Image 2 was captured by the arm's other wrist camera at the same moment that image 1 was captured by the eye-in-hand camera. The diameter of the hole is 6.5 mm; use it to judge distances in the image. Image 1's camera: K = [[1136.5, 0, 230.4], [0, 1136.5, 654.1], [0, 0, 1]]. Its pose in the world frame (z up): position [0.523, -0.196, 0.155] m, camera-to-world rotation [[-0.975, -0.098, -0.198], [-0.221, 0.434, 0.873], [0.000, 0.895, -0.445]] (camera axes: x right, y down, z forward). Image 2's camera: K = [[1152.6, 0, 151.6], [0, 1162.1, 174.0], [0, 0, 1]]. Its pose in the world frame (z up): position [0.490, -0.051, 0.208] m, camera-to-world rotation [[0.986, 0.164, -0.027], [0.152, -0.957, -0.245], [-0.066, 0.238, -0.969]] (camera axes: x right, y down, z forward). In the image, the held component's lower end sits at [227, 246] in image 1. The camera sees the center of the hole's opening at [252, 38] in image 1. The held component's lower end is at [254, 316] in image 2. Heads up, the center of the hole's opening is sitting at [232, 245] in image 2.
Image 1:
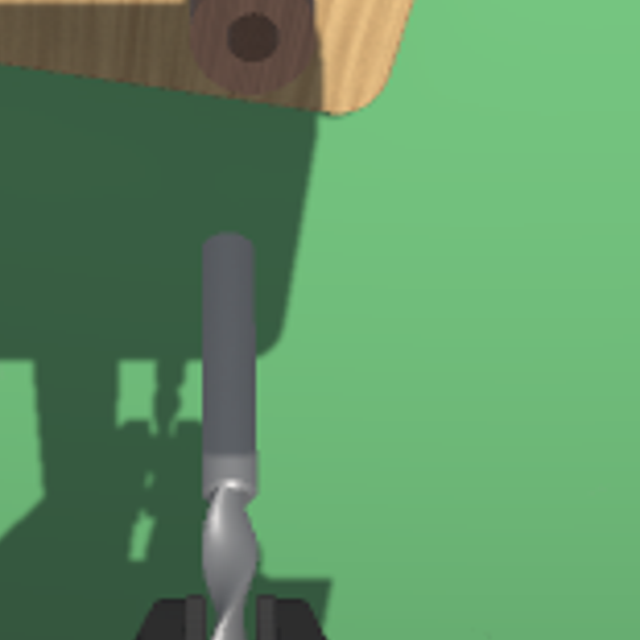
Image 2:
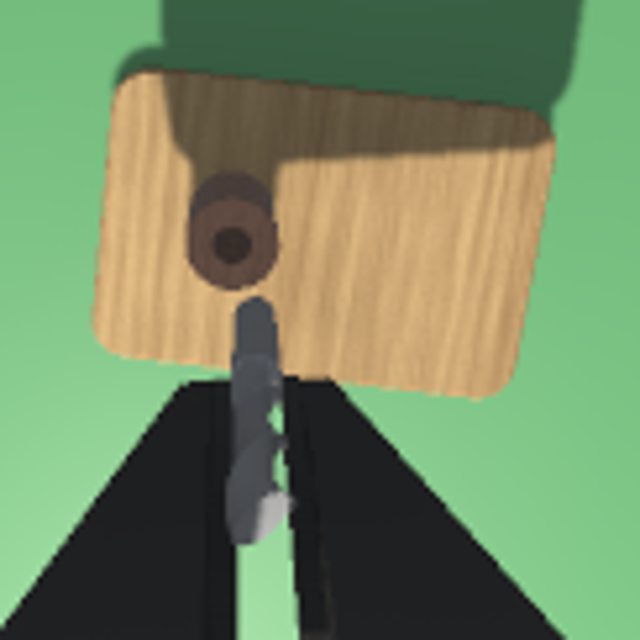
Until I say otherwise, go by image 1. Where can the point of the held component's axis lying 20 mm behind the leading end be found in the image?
[228, 405]
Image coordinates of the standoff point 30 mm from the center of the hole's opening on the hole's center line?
[255, 214]
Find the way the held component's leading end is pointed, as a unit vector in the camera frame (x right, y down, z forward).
[-0.01, -0.95, 0.32]
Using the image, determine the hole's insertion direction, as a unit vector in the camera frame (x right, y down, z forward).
[0.00, -0.90, 0.45]
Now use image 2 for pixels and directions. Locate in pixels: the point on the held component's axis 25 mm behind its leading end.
[256, 366]
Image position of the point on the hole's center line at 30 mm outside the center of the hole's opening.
[232, 309]
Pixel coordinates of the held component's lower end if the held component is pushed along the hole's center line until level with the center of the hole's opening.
[250, 241]
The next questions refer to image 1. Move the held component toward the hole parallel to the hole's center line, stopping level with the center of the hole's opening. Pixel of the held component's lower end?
[228, 41]
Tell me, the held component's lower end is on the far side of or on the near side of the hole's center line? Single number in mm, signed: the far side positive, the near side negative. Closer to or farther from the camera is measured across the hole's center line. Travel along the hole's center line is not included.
0
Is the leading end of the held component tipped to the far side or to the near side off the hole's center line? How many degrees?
Near side, 8°
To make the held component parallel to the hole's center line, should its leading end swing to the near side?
No
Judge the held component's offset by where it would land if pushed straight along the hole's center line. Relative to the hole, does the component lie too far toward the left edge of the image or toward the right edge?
It lies too far toward the left edge.
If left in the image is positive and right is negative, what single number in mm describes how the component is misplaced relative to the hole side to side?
+3 mm
